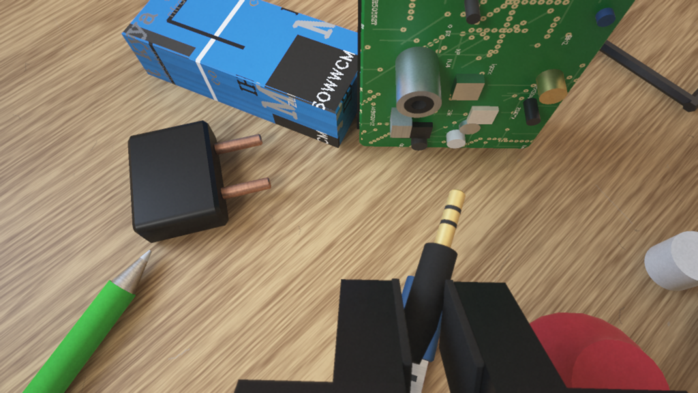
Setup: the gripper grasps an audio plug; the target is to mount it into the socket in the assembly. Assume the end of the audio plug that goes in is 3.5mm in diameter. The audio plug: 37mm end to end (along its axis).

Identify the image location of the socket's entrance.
[418, 104]

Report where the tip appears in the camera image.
[458, 192]

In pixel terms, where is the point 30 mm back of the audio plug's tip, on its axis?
[418, 325]

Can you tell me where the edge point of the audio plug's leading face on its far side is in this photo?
[458, 194]

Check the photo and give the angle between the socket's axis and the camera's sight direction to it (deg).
55°

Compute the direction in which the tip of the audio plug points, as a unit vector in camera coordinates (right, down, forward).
[0.35, -0.86, 0.38]

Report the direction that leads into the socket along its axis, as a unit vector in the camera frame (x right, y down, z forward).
[0.02, -0.92, 0.40]

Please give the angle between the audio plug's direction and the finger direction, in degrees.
49°

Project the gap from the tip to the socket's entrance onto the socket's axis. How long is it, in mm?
32 mm

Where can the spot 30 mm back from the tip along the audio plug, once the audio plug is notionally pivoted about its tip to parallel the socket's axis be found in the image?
[470, 336]

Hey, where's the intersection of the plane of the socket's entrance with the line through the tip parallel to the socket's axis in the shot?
[448, 72]

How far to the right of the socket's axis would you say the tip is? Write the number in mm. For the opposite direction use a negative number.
8

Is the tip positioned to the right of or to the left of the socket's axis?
right

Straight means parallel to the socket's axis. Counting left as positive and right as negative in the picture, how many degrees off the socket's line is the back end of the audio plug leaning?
19°

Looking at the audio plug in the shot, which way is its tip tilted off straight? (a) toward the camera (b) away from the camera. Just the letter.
b

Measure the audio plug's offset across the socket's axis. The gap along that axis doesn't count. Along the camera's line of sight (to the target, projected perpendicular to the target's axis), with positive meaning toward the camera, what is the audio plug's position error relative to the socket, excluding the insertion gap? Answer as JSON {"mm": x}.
{"mm": 12}

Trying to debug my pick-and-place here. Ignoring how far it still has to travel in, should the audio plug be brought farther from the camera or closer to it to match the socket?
Farther
